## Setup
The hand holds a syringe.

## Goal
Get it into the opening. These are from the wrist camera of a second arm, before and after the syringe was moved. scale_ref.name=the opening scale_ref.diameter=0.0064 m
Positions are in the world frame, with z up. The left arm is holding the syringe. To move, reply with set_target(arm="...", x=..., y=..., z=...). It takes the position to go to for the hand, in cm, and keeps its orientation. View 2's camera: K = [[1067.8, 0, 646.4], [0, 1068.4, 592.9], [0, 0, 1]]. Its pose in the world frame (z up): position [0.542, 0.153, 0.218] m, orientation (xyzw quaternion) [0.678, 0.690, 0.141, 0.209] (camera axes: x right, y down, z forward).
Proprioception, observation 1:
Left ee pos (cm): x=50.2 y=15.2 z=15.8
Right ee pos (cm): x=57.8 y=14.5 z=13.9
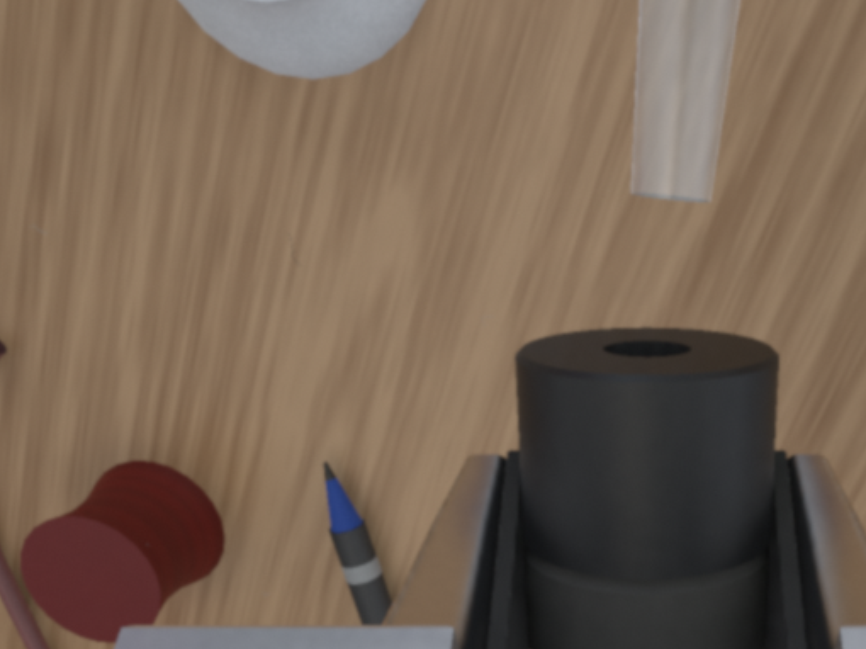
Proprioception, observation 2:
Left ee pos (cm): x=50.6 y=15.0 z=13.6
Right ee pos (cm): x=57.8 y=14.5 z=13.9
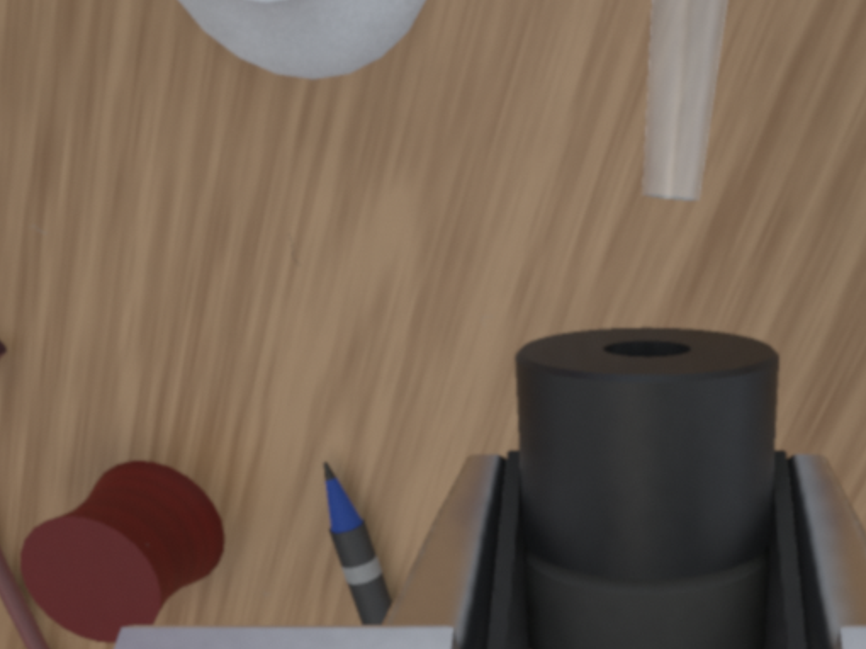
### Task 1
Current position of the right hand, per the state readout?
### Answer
x=57.8 y=14.5 z=13.9
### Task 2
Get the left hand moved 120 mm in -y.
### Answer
set_target(arm="left", x=50.6, y=3.0, z=13.6)
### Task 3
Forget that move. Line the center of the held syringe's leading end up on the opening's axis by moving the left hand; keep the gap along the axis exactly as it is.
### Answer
set_target(arm="left", x=50.6, y=14.9, z=13.7)
